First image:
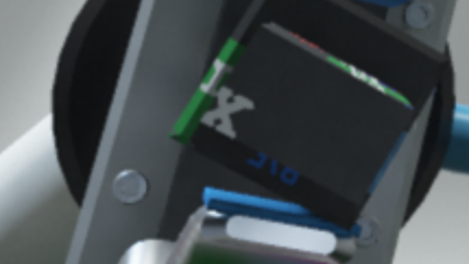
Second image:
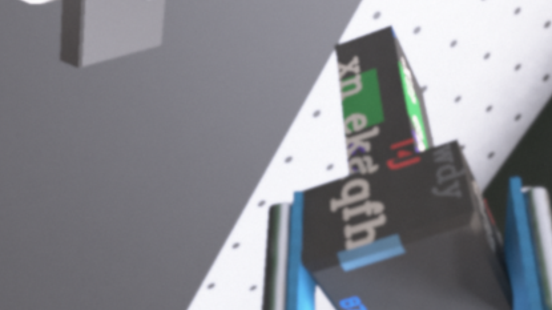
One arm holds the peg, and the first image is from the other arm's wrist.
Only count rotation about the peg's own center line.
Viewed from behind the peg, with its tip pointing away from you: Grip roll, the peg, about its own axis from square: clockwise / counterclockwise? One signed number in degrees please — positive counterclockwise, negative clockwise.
17
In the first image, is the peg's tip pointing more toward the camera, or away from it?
toward
